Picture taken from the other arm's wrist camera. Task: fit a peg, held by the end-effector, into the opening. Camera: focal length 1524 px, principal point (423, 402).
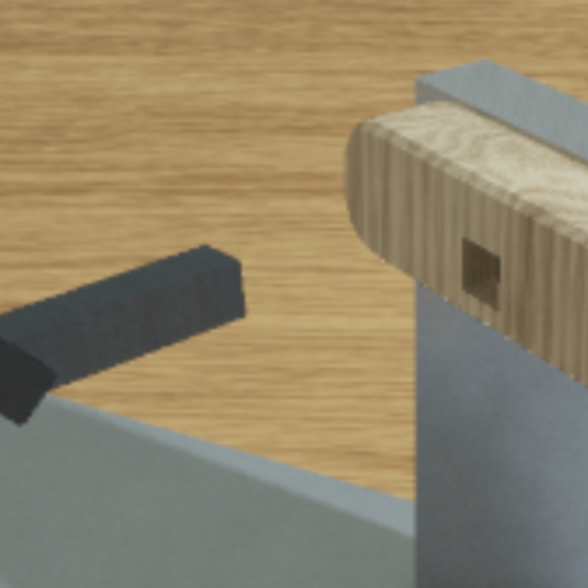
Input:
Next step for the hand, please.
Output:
Tilt the peg's tail end 2.0° up in the image and 3.2° farther from the camera, pivoting on its leading end. Roll it 4.7° clockwise, as seen from its tail end. Shift the peg 12.8 mm down in the image and 7.2 mm closer to the camera. Then slide it straight in.
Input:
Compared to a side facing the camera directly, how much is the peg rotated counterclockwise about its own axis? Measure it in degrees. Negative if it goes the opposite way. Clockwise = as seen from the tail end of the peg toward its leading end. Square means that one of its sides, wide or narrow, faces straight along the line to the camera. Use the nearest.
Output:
-26.7
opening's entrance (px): (480, 273)
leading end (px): (226, 279)
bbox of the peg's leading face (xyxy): [205, 243, 246, 316]
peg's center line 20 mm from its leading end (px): (122, 317)
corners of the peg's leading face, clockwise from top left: (205, 243), (240, 260), (246, 316), (212, 299)
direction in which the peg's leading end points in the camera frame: [0.76, -0.34, 0.55]
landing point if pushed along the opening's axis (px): (437, 213)
